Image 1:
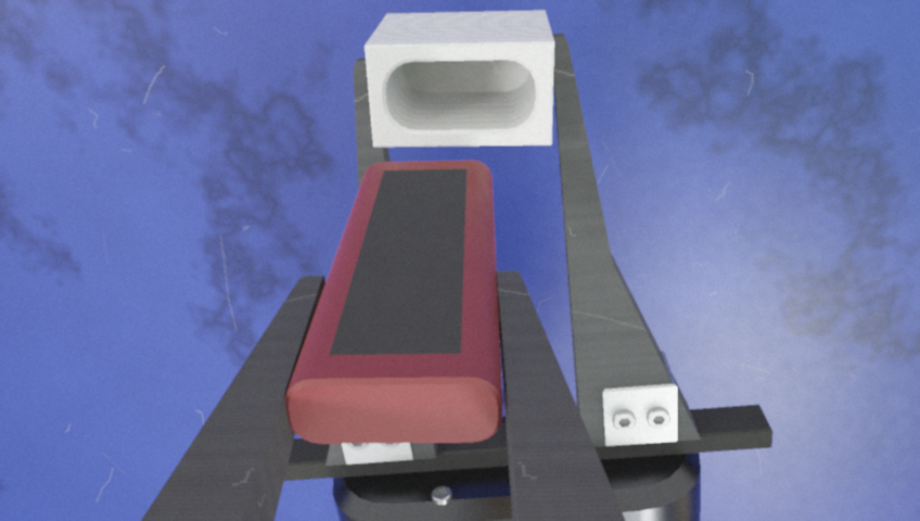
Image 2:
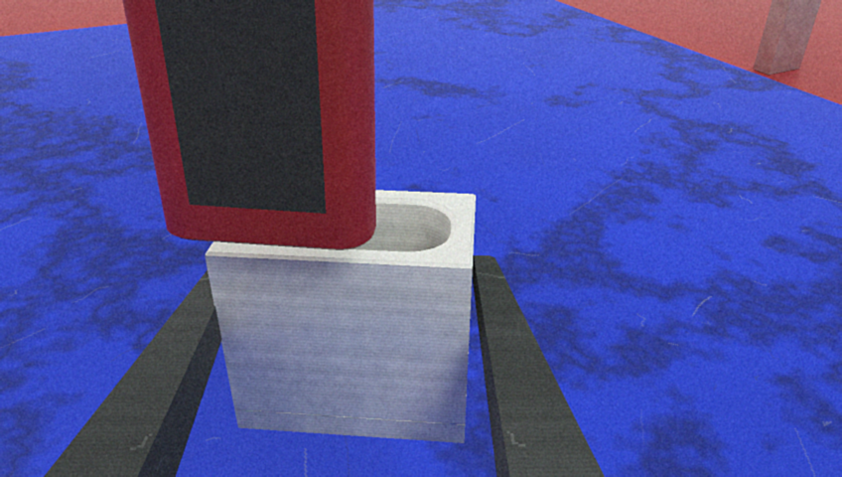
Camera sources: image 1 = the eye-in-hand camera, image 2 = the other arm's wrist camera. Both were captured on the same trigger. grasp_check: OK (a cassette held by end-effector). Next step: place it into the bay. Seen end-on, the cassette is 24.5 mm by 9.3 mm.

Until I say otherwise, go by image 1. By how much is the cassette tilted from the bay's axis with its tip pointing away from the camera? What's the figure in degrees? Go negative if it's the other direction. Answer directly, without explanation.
0
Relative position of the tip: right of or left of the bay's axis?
left
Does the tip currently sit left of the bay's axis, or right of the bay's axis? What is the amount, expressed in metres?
left, 0.0029 m
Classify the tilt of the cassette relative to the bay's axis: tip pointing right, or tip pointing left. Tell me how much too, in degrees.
left, 1°
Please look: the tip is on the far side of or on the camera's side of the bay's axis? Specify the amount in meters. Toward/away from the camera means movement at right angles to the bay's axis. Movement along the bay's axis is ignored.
far side, 0.0156 m
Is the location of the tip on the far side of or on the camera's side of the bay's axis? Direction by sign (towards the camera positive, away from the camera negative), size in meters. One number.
-0.0156
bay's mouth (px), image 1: (460,96)
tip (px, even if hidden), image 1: (428,183)
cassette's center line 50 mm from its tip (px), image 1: (406,324)
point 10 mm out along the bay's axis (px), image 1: (457,112)
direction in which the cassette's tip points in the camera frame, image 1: [0.02, -0.47, 0.88]
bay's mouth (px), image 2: (349,220)
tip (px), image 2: (272,226)
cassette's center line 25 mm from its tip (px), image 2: (251,11)
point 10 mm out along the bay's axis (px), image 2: (345,156)
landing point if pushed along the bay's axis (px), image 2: (279,277)
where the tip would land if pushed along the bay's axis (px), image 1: (431,169)
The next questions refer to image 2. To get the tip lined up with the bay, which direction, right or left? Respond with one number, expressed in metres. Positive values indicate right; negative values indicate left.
0.0098
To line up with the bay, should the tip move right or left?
right
